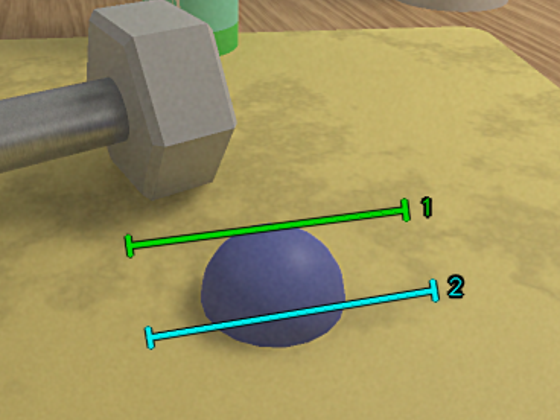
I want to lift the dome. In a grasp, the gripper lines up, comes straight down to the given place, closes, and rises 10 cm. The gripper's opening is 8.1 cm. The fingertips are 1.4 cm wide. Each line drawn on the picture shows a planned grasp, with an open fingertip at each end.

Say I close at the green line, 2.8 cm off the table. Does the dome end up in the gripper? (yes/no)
no
